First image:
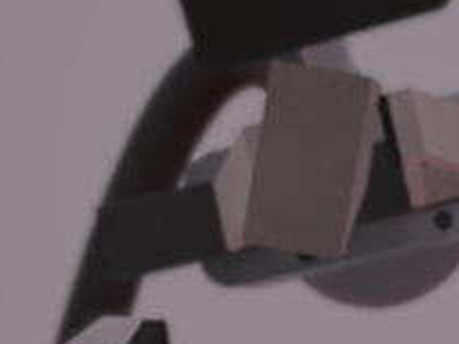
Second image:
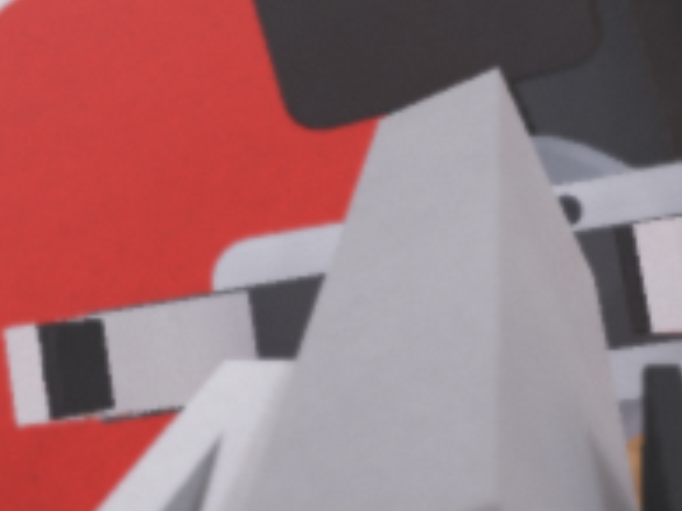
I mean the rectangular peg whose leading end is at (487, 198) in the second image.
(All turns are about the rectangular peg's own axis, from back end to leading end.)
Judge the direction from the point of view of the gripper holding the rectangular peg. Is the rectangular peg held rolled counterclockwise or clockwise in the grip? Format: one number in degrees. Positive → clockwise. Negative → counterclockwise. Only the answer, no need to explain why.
-23

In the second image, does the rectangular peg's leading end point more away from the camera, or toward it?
Away
